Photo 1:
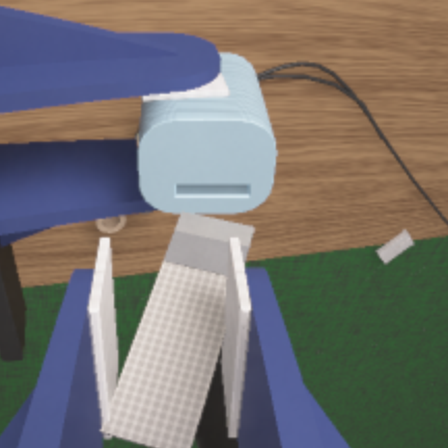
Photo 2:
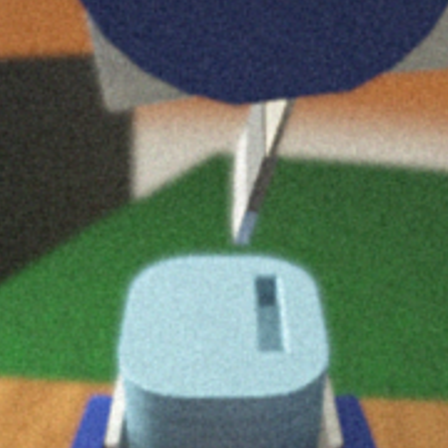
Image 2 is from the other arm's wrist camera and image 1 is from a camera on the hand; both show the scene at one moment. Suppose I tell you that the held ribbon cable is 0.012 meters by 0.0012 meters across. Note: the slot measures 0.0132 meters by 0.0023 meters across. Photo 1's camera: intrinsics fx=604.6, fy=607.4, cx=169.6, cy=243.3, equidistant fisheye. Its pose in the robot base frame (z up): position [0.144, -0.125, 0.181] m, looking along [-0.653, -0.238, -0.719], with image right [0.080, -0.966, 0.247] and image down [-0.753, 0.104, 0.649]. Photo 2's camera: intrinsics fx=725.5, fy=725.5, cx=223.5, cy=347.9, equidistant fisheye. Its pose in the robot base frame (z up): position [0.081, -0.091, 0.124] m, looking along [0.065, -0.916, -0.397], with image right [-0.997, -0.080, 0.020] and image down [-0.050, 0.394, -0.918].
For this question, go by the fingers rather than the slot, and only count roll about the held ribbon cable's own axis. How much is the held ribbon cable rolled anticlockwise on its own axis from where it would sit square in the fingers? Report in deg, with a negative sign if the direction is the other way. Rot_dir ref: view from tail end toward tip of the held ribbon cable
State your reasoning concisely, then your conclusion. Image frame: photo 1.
Across its tip, its midline runs from (181,213) to (254,229)
Square in the fingers, that would run from (181,212) to (253,230)
So it's rolled about 2° anticlockwise
Final answer: +2
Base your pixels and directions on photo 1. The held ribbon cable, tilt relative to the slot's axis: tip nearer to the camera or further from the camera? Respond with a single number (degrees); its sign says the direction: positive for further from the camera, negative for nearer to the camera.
-11
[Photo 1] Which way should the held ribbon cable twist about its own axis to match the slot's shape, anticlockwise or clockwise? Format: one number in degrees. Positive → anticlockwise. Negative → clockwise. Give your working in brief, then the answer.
Across its tip, its midline runs from (181,213) to (254,229)
Matched to the slot, that would run from (181,213) to (254,229)
So it's rolled about 0°
Final answer: 0
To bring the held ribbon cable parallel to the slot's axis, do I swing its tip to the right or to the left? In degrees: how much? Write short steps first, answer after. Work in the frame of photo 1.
Tip at (217,221)
30 mm back along its center line: (162,390)
If it were straight, that would be at (232,372)
The difference has a component of 73.6 px to the left
At about 7.67 px/mm, that's 73.6 / 7.67 = 9.6 mm
Its tail end leans asin(9.6 / 30) = 19° that way, so its tip points to the right
Final answer: 19 degrees left
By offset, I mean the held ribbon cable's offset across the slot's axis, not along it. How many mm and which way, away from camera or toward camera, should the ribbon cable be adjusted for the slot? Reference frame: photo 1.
3.1 mm away from the camera.
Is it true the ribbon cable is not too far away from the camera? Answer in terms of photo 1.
Yes
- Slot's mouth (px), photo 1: (212,190)
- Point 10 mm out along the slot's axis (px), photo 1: (216,226)
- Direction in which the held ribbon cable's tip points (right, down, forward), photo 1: [0.29, -0.78, 0.56]
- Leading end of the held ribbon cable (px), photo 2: (241,197)
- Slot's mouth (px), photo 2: (270,309)
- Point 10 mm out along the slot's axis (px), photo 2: (273,221)
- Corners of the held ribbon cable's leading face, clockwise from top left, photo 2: (236,154), (248,157), (246,245), (233,243)
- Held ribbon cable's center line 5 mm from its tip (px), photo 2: (254,156)
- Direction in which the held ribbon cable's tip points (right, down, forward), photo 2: [-0.22, 0.56, 0.80]
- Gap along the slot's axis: 12.6 mm
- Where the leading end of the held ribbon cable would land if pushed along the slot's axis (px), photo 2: (239,310)
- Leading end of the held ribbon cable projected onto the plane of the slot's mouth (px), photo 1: (213,176)
